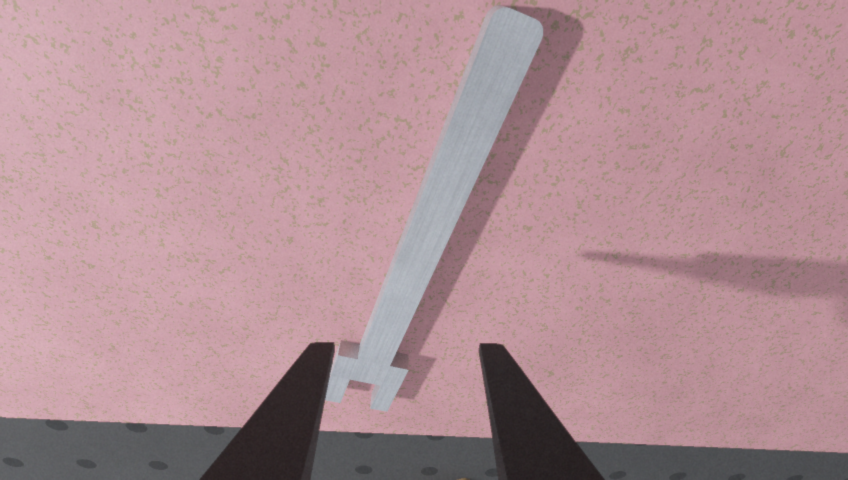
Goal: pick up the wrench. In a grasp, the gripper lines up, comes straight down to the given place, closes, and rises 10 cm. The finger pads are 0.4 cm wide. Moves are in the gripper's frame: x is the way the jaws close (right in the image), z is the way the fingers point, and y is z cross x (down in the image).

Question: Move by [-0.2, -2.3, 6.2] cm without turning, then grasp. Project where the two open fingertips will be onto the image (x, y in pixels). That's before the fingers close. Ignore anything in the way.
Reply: [350, 190] and [460, 192]

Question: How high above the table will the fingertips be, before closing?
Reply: 0.6 cm

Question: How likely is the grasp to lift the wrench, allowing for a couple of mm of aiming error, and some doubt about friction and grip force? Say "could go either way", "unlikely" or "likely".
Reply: unlikely

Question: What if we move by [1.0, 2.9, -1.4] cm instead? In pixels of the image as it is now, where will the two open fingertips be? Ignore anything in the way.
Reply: [367, 437] and [505, 437]

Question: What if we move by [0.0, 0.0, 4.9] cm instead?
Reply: [354, 254] and [463, 255]

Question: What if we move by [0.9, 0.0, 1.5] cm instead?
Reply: [367, 312] and [497, 313]

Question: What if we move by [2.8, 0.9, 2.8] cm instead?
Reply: [419, 305] and [536, 307]

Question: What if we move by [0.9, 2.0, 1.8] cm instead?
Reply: [371, 343] and [490, 344]

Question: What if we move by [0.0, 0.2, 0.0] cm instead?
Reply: [335, 349] and [478, 350]

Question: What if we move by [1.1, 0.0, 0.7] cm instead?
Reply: [370, 329] and [508, 331]

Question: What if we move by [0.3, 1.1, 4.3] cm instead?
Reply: [360, 283] and [469, 285]
